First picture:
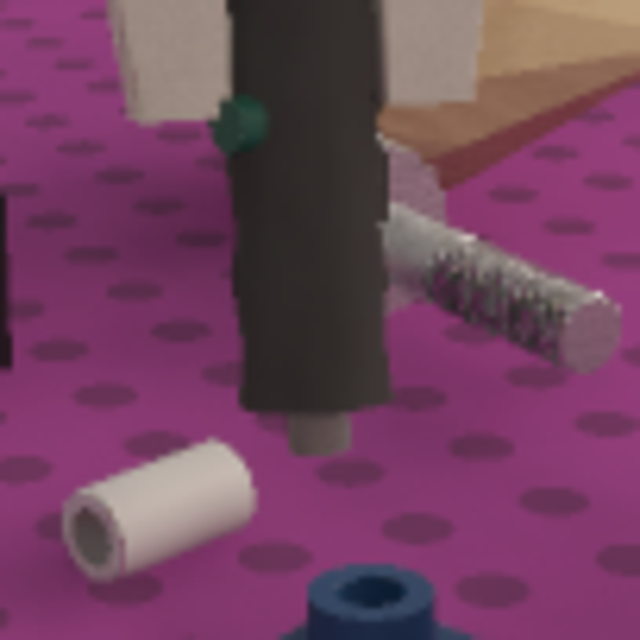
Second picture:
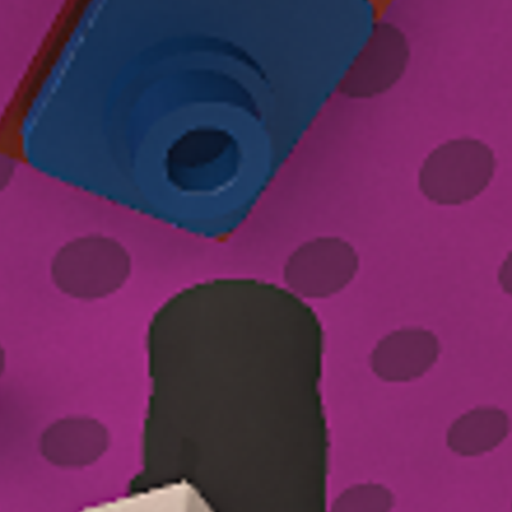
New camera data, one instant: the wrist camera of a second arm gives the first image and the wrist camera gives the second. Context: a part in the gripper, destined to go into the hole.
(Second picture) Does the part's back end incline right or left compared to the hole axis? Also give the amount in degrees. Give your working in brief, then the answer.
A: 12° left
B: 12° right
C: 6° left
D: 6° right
Tip at [235, 303]
20 mm back along its center line: [235, 463]
If it were straight, that would be at [278, 446]
The difference has a component of 46.4 px left
At about 11.45 px/mm, that's 46.4 / 11.45 = 4.1 mm
Its back end leans asin(4.1 / 20) = 12° that way, so its tip points right
Answer: A

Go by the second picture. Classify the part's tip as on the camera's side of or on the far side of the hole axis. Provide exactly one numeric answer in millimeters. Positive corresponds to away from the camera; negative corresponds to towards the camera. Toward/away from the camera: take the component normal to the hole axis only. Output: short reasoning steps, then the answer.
The second picture: tip at [235, 303], hole at [203, 162]
The first picture: tip at [319, 450], hole at [371, 590]
Let g be the gap along the axis, d the offset away from the second picture's camera, and s the offset to the right in the second picture
s ≈ -1.2 mm
In the second picture it looks 13.7 mm out along the axis: 0.57 g + 0.82 d + 0.01 s = 13.7
In the first picture it looks 14.9 mm out along the axis: 0.9 g - 0.02 d - 0.43 s = 14.9
Solving: g = 16.1 mm, d = 5.5 mm
Answer: 5.5
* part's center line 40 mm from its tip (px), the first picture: [300, 72]
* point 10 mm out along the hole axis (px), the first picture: [371, 506]
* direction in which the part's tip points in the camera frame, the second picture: [0.00, -0.75, 0.66]
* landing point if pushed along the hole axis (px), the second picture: [206, 208]
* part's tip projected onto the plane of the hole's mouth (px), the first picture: [320, 587]
